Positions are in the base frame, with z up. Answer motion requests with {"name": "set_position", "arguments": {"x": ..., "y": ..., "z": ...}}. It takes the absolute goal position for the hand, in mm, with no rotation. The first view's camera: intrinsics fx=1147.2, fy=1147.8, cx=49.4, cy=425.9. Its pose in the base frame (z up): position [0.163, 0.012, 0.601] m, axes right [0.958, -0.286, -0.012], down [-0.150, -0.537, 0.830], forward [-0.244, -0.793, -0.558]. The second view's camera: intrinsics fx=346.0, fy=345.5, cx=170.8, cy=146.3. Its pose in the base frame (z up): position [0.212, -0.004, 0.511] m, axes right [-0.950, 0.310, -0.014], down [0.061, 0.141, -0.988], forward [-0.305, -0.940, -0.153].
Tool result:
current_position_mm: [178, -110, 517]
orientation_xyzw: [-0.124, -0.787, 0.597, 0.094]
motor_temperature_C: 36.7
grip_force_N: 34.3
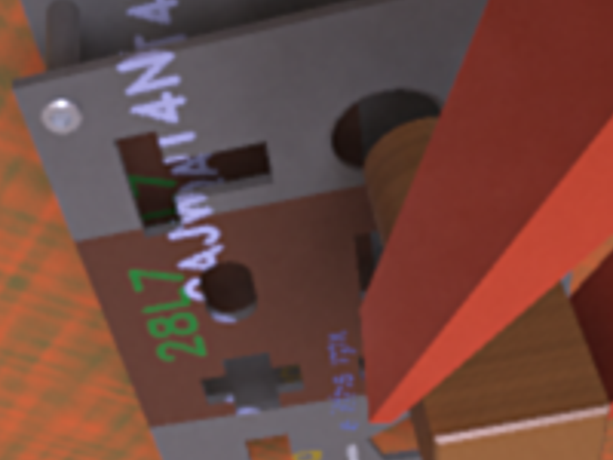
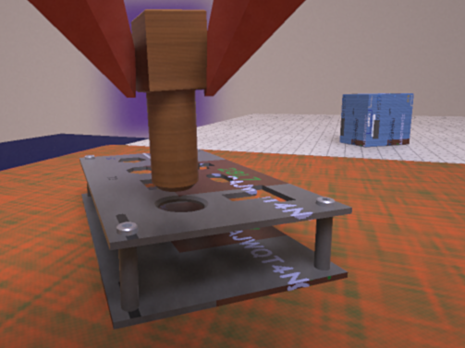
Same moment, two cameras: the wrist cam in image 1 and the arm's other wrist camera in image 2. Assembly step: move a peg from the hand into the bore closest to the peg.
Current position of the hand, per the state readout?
[178, -110, 517]
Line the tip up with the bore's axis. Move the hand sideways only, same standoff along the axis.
{"name": "set_position", "arguments": {"x": 175, "y": -113, "z": 517}}
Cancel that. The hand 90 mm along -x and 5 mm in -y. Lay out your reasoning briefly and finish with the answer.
Now at [178, -110, 517]
Move by [-90, -5, 0]
x: 178 - 90 = 88
y: -110 - 5 = -115
z: 517 + 0 = 517
Answer: {"name": "set_position", "arguments": {"x": 88, "y": -115, "z": 517}}
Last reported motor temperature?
36.7 C
